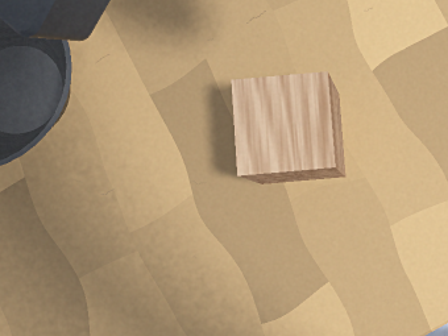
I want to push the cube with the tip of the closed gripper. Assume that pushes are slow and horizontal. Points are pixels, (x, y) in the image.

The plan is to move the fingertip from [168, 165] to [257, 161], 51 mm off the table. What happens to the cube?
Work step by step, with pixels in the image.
In the image, it goes mostly right.
The center of mass is at [292, 131]. Projected to the push's height, it's at [286, 126].
The push's line passes below the center of mass.
Pushing right, below the center of mass, turns it counterclockwise.
Answer: It slides, and turns counterclockwise by about 20° (seen from above).
